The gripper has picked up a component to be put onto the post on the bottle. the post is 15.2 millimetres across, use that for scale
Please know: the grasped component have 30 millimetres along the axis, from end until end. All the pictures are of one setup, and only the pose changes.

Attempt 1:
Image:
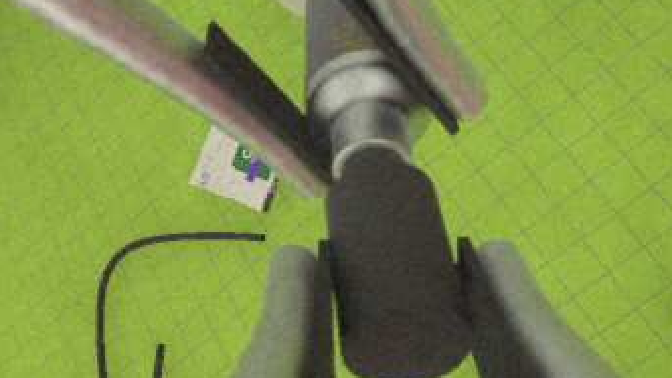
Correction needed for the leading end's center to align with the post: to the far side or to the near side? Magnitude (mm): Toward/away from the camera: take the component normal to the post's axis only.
4.2 mm to the far side
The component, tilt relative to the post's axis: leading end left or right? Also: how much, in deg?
4 degrees left
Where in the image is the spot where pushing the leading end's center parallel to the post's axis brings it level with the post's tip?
[375, 154]

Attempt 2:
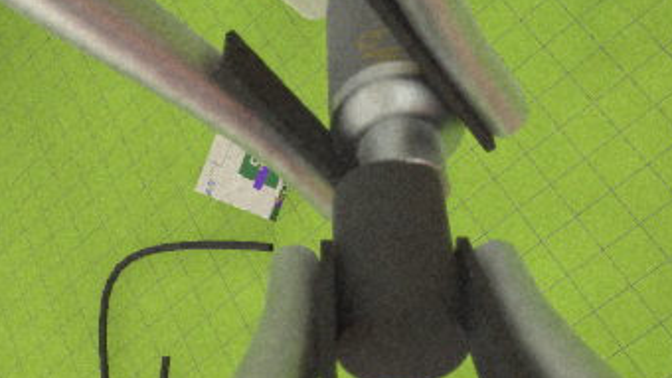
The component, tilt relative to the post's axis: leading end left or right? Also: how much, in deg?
0 degrees
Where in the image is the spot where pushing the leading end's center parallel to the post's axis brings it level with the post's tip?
[387, 194]
